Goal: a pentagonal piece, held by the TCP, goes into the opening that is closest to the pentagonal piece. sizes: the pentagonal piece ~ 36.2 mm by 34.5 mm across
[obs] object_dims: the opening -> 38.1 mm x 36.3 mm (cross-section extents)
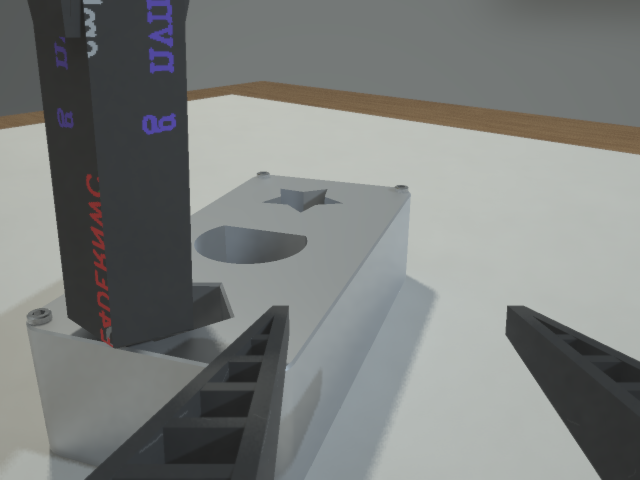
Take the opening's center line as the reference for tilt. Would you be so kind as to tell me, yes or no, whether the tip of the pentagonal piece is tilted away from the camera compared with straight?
Yes

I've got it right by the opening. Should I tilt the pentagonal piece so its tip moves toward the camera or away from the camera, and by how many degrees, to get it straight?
Tip toward the camera, 2°

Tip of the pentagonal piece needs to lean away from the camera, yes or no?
No

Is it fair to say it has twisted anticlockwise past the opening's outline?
No

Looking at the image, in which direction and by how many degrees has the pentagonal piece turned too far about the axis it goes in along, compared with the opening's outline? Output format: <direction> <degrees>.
clockwise 3

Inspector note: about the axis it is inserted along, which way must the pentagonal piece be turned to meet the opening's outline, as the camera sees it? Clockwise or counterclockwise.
counterclockwise

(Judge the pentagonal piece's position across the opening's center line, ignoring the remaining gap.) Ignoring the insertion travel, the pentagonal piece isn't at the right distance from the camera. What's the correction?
Move it farther from the camera.

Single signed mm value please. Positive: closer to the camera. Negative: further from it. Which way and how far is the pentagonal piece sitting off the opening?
8

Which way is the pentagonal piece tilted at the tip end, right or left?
Left

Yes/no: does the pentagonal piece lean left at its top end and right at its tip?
no

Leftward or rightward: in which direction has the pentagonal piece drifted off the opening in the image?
Leftward

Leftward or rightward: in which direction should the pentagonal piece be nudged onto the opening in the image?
Rightward
